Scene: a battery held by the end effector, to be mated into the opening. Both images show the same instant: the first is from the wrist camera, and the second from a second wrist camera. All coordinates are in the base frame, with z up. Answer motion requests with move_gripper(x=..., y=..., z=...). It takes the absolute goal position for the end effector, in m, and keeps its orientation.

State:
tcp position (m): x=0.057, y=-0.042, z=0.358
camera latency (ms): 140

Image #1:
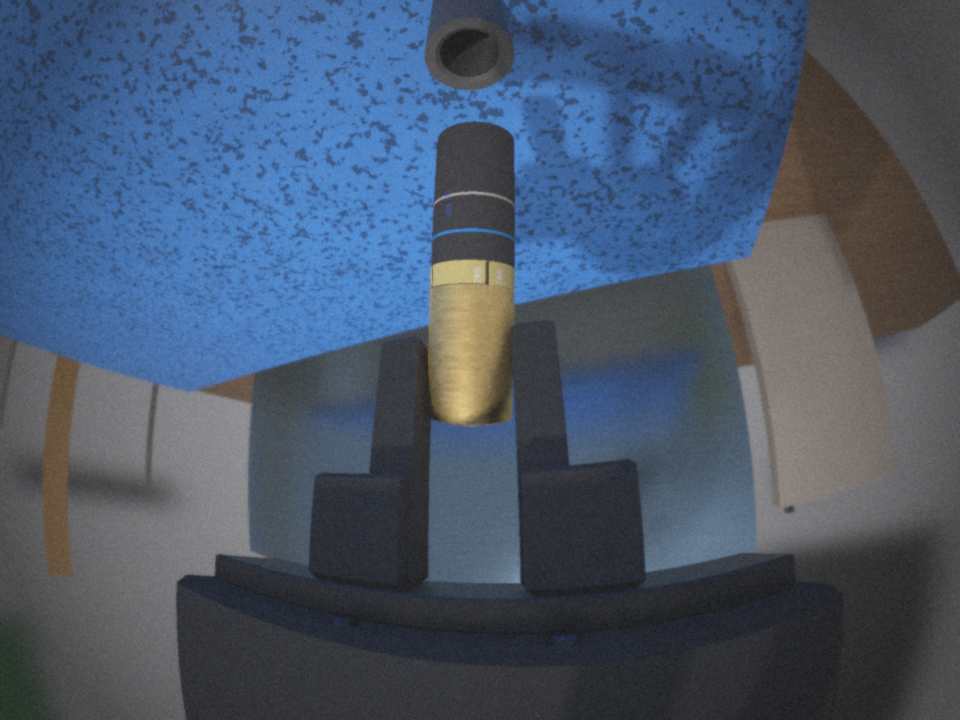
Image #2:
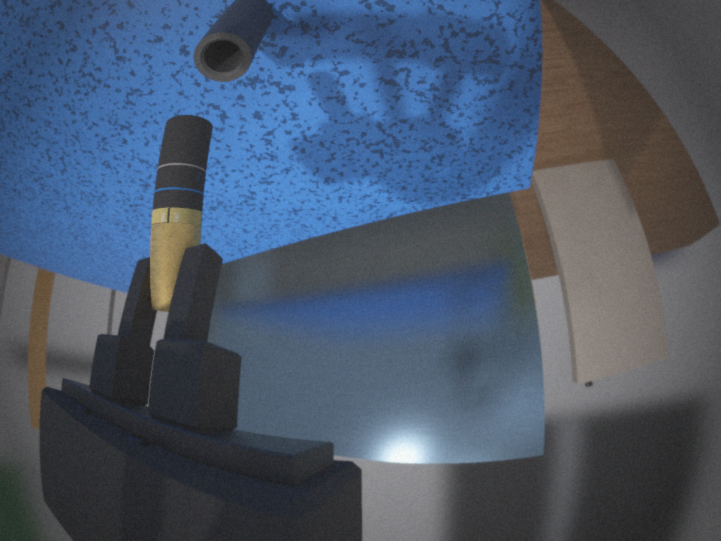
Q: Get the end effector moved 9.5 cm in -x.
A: move_gripper(x=-0.038, y=-0.042, z=0.358)

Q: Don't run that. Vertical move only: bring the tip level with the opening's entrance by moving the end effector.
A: move_gripper(x=0.057, y=-0.042, z=0.310)
